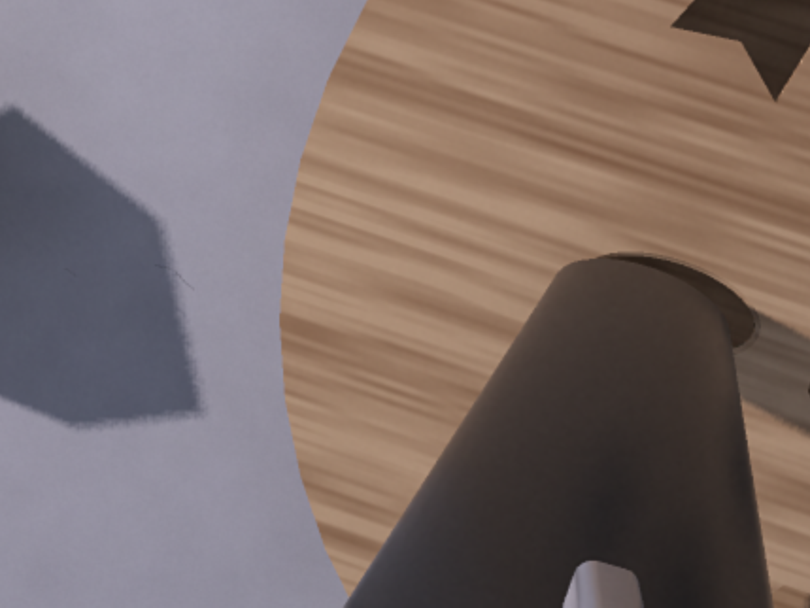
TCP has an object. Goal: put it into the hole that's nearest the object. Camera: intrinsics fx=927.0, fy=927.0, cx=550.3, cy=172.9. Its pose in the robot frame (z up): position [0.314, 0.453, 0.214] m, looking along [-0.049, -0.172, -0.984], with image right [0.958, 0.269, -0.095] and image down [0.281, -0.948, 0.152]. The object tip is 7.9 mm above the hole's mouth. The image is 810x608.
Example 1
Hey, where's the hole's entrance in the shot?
(668, 305)
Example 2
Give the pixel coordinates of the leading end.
(640, 308)
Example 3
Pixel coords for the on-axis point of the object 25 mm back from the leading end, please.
(633, 346)
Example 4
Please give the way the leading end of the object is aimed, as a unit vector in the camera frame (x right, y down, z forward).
[0.15, -0.11, 0.98]
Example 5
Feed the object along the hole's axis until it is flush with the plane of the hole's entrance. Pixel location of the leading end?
(640, 297)
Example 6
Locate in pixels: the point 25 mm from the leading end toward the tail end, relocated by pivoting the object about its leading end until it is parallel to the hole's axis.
(640, 352)
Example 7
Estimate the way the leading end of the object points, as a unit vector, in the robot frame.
[0.06, -0.02, -1.00]
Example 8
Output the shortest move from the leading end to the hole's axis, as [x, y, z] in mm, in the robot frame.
[5.9, 0.0, 0.0]
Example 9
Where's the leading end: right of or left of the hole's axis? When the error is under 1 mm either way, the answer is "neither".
Left
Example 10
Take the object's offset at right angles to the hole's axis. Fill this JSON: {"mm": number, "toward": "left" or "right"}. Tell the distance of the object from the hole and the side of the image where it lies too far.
{"mm": 5.6, "toward": "left"}
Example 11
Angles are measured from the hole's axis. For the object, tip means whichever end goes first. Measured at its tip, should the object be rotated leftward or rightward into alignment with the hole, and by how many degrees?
Leftward, 3°
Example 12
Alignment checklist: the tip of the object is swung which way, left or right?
right
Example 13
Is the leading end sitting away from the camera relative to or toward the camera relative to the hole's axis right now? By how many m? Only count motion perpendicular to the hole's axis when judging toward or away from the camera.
Toward, 0.0020 m
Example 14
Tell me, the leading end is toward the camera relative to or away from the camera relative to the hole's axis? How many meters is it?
Toward, 0.0020 m
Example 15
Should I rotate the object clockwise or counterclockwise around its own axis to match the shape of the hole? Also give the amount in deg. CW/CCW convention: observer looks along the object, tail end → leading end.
0°
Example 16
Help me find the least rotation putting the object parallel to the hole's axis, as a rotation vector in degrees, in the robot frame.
[1, 3, 0]
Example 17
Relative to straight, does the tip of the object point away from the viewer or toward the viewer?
away
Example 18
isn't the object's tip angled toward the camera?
no
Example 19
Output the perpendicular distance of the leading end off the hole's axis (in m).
0.0059 m
